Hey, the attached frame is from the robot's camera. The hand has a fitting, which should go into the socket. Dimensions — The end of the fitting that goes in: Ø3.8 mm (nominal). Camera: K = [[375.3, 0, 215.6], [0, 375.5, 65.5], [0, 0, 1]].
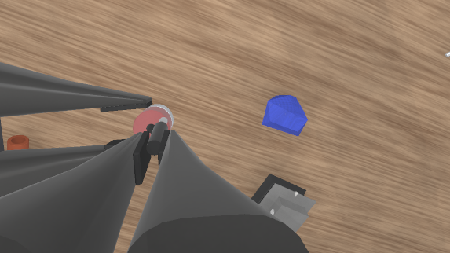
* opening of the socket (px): (151, 128)
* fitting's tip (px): (163, 120)
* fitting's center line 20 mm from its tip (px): (158, 134)
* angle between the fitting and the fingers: 0 degrees
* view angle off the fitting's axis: 17 degrees
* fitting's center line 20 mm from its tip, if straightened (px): (158, 129)
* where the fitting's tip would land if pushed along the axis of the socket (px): (163, 120)

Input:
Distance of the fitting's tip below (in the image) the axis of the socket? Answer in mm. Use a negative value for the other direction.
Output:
-4

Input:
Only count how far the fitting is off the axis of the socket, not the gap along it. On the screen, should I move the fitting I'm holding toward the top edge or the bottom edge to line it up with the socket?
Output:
bottom

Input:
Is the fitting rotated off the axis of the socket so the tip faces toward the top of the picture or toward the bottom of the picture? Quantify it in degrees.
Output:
6 degrees up

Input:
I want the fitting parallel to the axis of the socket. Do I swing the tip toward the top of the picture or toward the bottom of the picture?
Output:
down
